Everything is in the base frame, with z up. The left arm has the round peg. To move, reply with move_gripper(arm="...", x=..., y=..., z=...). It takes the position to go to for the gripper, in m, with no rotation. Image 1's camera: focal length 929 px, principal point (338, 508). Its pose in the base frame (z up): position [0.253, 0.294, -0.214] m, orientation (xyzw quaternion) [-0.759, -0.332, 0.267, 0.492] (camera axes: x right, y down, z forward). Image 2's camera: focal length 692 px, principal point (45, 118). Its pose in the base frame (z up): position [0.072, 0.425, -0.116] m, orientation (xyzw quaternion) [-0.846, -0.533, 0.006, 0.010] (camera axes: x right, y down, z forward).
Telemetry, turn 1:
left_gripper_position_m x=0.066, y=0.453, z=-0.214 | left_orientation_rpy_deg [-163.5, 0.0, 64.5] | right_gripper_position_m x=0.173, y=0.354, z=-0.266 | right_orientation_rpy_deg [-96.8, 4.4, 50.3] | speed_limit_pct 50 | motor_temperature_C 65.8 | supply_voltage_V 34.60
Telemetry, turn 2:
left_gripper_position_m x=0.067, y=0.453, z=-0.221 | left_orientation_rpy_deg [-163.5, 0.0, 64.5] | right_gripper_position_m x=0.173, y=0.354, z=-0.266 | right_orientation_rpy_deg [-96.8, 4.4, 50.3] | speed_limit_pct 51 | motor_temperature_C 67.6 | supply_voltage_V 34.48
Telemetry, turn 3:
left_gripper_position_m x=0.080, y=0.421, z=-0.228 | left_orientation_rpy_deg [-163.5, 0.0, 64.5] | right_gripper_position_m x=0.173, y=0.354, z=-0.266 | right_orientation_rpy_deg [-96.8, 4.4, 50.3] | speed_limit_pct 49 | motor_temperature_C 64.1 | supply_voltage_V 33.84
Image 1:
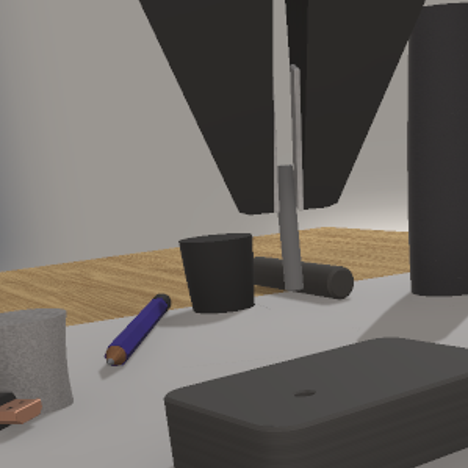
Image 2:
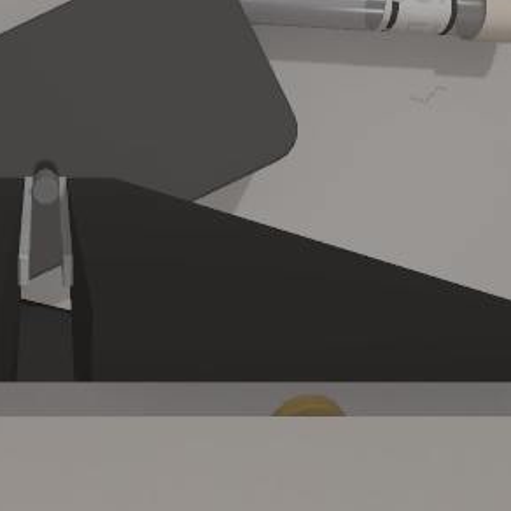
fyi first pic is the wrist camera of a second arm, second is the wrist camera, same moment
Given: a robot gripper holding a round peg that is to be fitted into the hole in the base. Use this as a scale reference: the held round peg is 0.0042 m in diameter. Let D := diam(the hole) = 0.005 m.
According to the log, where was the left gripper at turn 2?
x=0.067, y=0.453, z=-0.221

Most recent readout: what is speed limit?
49%

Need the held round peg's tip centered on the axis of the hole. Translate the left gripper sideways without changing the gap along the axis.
move_gripper(arm="left", x=0.080, y=0.421, z=-0.228)

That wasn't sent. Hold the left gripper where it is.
move_gripper(arm="left", x=0.080, y=0.421, z=-0.228)
